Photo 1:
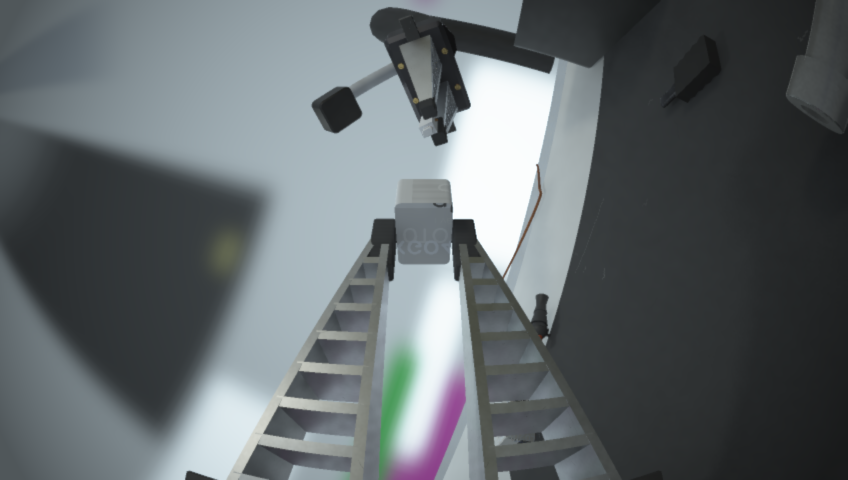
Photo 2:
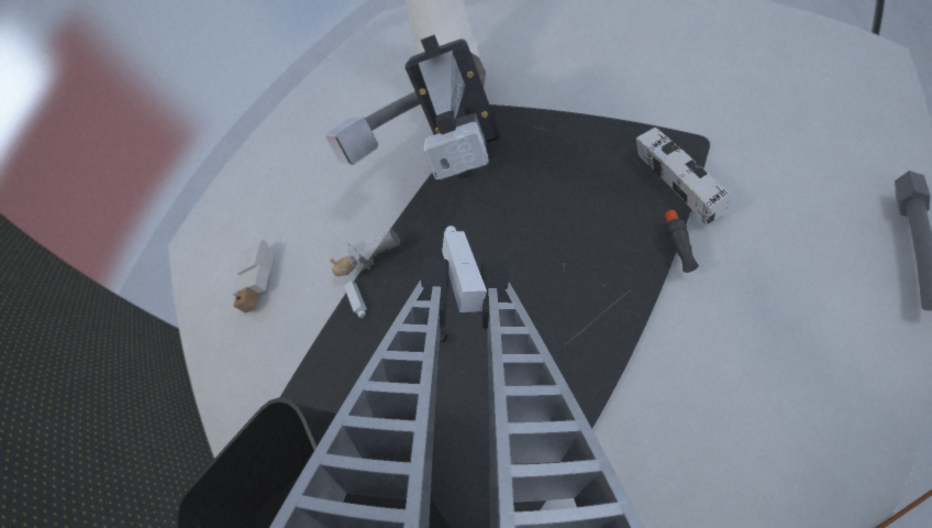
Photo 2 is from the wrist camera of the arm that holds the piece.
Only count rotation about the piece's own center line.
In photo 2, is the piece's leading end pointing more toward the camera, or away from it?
Away
